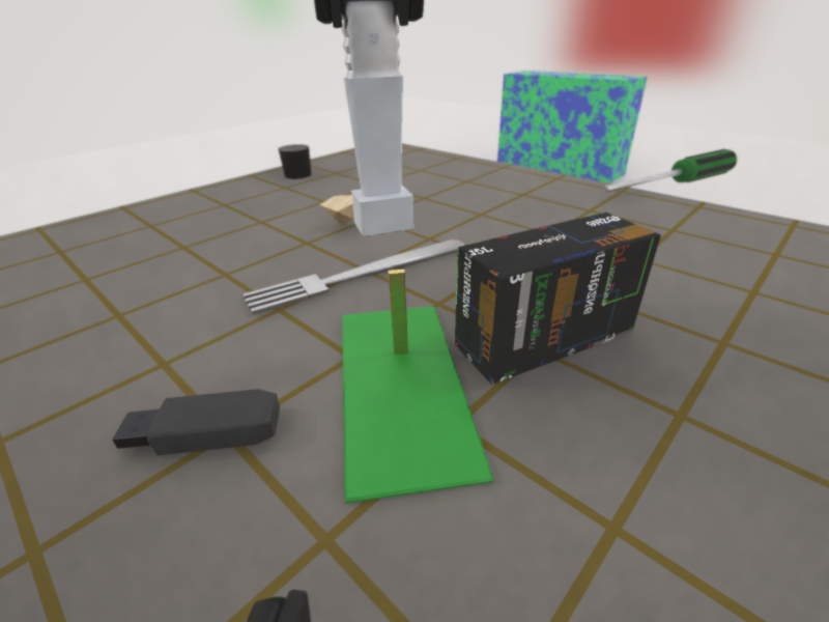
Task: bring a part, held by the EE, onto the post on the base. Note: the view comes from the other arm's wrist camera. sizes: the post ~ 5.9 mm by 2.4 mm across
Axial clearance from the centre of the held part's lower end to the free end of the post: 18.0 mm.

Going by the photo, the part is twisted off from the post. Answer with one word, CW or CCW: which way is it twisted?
CCW
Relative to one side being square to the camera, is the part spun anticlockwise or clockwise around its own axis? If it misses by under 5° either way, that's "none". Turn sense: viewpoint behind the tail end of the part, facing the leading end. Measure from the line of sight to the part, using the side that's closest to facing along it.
Anticlockwise
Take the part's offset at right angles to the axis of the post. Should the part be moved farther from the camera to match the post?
Yes
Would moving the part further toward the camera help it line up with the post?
No
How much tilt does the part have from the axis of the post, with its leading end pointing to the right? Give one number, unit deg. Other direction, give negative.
0
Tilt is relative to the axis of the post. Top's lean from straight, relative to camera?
2° away from the camera.
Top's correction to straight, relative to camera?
2° toward the camera.
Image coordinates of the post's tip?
(396, 271)
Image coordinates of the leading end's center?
(383, 225)
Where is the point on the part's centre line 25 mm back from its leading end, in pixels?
(378, 148)
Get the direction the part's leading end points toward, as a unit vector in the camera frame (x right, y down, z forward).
[0.03, 0.85, 0.52]
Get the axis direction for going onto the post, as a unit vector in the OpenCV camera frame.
[0.03, 0.84, 0.55]
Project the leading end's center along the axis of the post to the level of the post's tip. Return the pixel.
(386, 273)
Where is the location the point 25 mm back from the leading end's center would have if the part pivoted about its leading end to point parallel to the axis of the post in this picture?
(378, 148)
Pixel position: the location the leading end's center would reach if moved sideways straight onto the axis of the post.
(394, 224)
